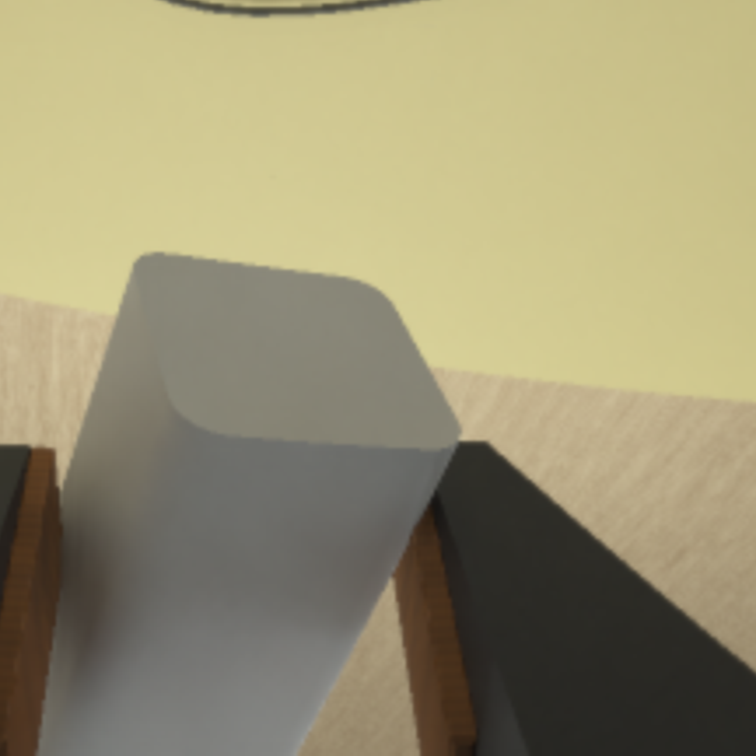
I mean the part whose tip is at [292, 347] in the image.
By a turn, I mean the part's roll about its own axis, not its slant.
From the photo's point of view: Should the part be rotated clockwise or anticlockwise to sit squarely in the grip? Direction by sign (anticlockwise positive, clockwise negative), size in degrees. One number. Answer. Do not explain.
-13

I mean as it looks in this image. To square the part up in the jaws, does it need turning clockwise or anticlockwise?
Clockwise
